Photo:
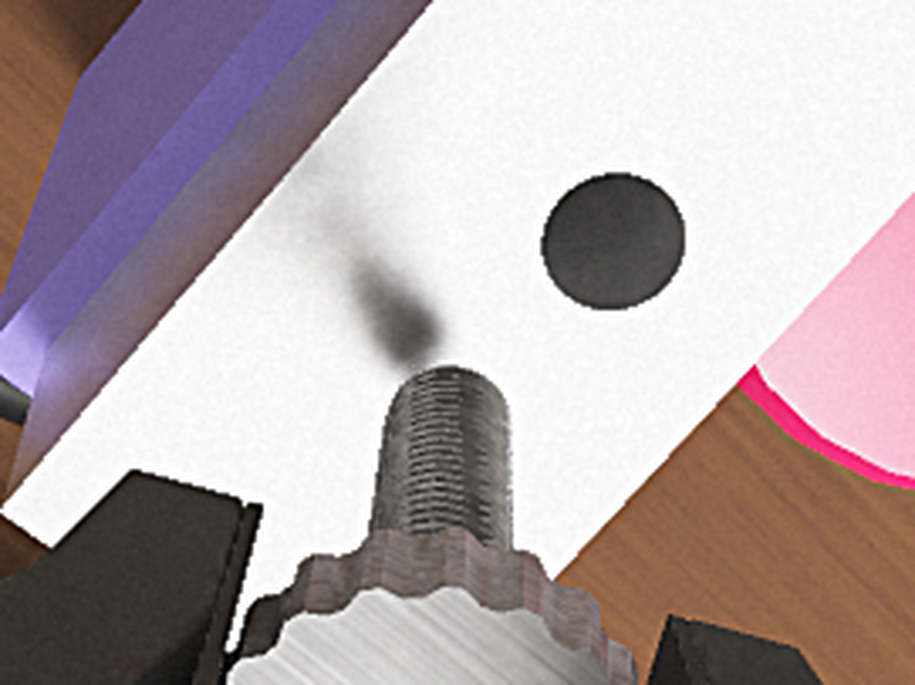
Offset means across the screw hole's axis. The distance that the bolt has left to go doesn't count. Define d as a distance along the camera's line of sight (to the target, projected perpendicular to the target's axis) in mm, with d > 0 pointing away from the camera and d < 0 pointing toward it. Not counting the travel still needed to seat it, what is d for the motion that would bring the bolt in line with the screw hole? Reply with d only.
-7
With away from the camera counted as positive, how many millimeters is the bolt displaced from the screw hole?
7 mm
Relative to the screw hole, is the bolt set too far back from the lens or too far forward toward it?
Too far back from the lens, 7 mm.
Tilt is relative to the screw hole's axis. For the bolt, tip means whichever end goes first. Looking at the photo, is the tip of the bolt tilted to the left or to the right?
To the right.
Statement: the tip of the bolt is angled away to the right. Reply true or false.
true
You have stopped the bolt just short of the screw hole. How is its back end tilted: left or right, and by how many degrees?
Left, 5.0°
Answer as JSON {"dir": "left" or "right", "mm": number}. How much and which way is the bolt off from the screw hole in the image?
{"dir": "left", "mm": 16}
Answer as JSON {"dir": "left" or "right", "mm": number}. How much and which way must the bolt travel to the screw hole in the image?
{"dir": "right", "mm": 16}
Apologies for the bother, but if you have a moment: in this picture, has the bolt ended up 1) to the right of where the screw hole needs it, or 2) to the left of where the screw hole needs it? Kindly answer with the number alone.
2
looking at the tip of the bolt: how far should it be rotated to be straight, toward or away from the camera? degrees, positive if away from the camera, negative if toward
-3.9°
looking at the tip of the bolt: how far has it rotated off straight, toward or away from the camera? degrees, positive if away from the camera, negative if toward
+3.9°
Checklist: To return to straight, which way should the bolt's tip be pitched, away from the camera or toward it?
The tip should be pitched 3.9° toward the camera.
